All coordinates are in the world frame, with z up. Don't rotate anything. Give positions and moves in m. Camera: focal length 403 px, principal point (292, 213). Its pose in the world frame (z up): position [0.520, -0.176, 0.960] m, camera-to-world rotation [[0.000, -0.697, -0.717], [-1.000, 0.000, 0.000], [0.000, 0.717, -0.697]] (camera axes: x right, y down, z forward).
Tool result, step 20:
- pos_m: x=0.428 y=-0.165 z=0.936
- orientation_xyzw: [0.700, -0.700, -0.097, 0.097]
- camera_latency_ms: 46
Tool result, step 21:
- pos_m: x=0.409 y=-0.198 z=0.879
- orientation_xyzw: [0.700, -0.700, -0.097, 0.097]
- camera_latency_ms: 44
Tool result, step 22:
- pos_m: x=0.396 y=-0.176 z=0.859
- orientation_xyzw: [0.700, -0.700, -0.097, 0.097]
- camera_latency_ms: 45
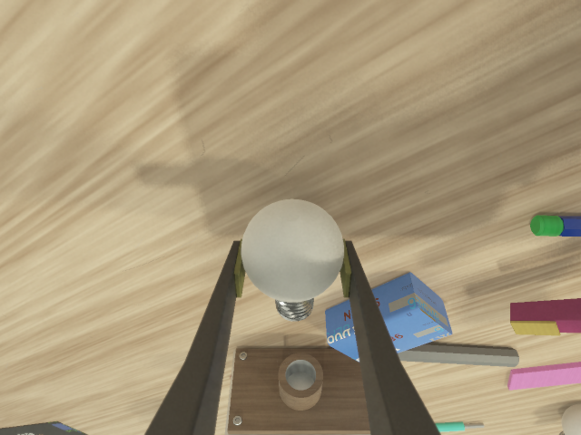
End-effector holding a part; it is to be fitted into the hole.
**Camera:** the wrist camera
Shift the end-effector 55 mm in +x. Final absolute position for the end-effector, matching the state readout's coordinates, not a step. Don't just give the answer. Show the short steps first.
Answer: Now at x=0.396 y=-0.176 z=0.859
Move by x=0.055 y=0.000 z=0.000
x: 0.396 + 0.055 = 0.451
y: -0.176 + 0.000 = -0.176
z: 0.859 + 0.000 = 0.859
Answer: x=0.451 y=-0.176 z=0.859

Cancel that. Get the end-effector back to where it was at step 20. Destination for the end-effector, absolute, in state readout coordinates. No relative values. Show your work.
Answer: Now at x=0.396 y=-0.176 z=0.859
Move by x=0.032 y=0.011 z=0.077
x: 0.396 + 0.032 = 0.428
y: -0.176 + 0.011 = -0.165
z: 0.859 + 0.077 = 0.936
Answer: x=0.428 y=-0.165 z=0.936
